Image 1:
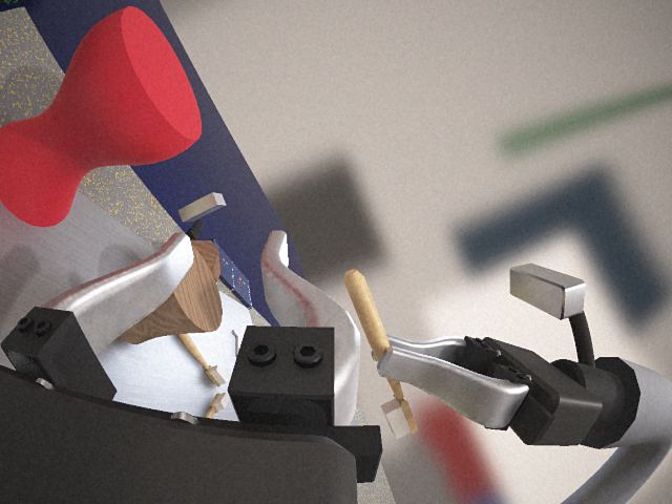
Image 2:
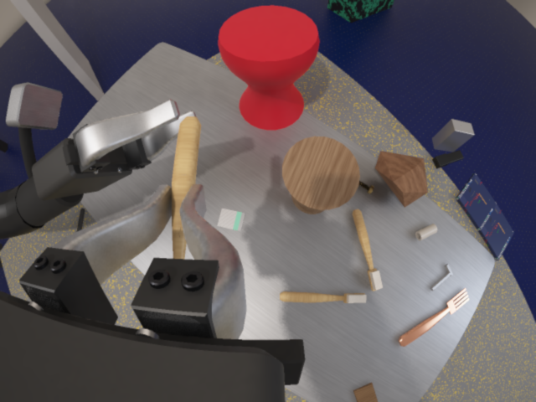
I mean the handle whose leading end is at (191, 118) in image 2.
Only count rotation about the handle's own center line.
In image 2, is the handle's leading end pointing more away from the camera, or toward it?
Away
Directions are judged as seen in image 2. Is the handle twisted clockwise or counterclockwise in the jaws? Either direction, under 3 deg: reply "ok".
Clockwise
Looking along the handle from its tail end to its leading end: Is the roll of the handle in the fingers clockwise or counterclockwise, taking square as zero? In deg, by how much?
8 deg clockwise
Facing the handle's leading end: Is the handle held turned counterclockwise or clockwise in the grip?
Counterclockwise
